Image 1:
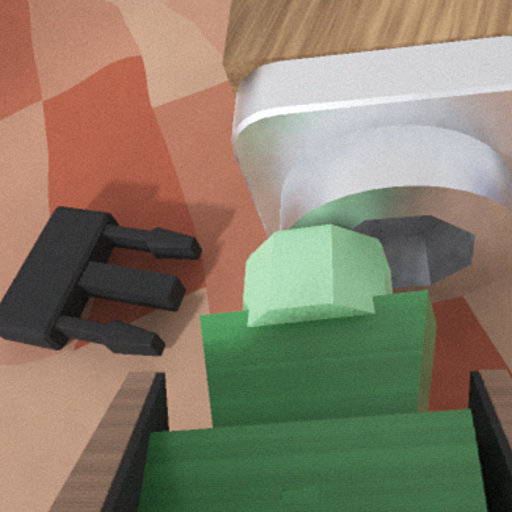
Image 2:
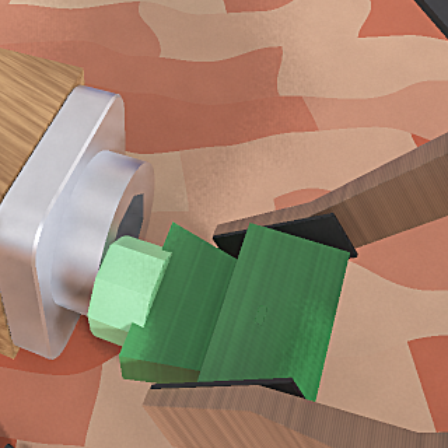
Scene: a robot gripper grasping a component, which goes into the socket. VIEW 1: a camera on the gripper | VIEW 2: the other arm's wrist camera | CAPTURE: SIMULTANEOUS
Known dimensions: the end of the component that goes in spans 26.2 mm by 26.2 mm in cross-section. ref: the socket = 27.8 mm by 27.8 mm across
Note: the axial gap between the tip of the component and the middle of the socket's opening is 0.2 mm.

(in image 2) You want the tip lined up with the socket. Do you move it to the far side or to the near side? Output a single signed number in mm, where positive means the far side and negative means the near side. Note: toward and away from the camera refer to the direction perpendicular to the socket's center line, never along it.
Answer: 9.1
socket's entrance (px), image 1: [400, 255]
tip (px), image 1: [319, 260]
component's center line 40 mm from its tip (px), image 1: [321, 499]
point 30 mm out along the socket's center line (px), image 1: [418, 423]
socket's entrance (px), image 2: [127, 240]
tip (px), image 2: [106, 283]
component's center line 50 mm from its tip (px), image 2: [291, 348]
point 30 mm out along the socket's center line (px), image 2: [229, 274]
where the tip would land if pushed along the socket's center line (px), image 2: [106, 283]
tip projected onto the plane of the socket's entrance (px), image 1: [319, 259]
